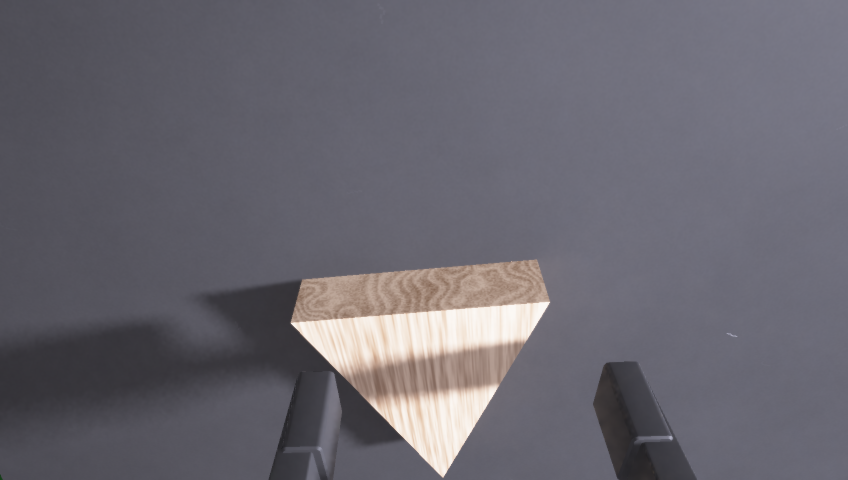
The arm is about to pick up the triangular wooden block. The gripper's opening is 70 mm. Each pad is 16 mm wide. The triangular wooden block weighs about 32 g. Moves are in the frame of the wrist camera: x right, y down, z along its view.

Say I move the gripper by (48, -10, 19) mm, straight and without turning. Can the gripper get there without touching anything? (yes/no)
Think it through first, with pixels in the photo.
Path of the gripper's tip: (467, 388) to (617, 336)
Height above the table: 29 mm to 9 mm
After 30 mm, a finger hits the triangular wooden block at (435, 379).
Answer: no
